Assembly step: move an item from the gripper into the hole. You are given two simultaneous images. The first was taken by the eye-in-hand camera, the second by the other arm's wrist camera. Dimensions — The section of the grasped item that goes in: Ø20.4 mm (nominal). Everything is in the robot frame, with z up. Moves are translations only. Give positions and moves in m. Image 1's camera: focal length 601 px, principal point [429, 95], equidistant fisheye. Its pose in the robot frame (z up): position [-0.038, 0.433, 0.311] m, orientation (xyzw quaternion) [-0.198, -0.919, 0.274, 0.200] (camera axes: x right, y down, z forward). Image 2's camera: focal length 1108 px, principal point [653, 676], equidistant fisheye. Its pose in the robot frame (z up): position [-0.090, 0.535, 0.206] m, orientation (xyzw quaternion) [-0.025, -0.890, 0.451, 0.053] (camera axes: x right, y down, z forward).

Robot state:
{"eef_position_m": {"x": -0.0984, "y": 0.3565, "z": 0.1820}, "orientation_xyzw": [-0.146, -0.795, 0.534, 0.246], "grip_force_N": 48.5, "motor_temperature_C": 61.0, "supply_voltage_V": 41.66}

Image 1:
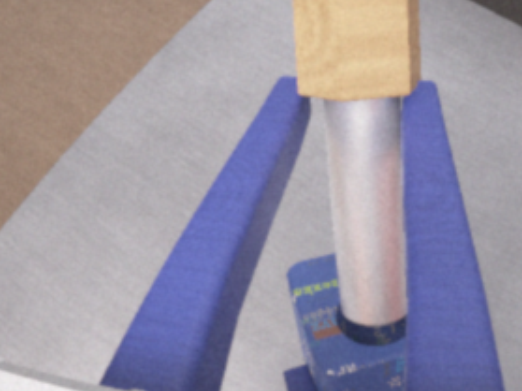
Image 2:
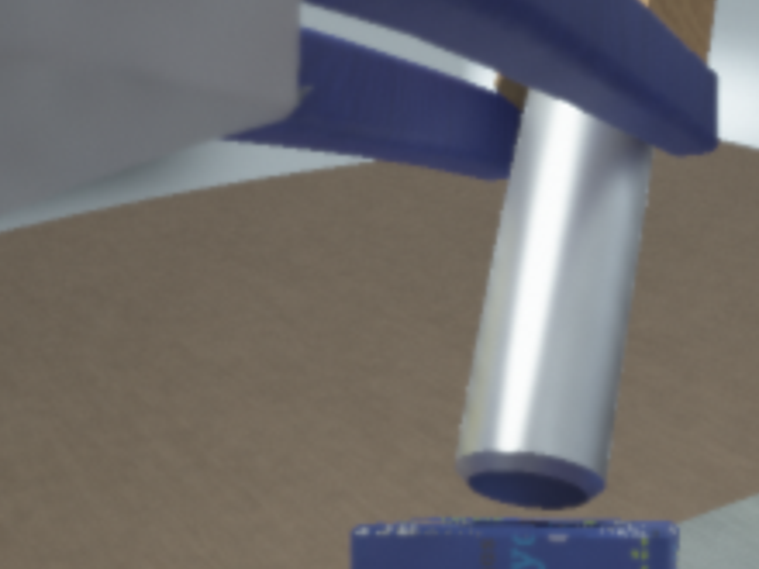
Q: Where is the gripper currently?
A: {"x": -0.0984, "y": 0.3565, "z": 0.1820}
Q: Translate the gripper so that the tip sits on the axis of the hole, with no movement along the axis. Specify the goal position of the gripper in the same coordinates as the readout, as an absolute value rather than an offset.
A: {"x": -0.0994, "y": 0.3543, "z": 0.1809}
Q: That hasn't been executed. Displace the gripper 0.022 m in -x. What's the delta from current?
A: {"x": -0.0220, "y": 0.0000, "z": 0.0000}
